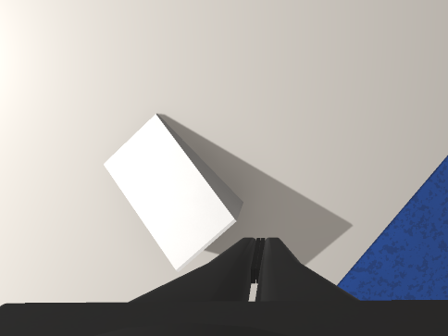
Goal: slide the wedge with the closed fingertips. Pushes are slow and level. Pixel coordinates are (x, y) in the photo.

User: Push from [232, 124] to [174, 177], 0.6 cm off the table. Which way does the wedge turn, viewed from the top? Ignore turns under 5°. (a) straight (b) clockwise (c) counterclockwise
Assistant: c
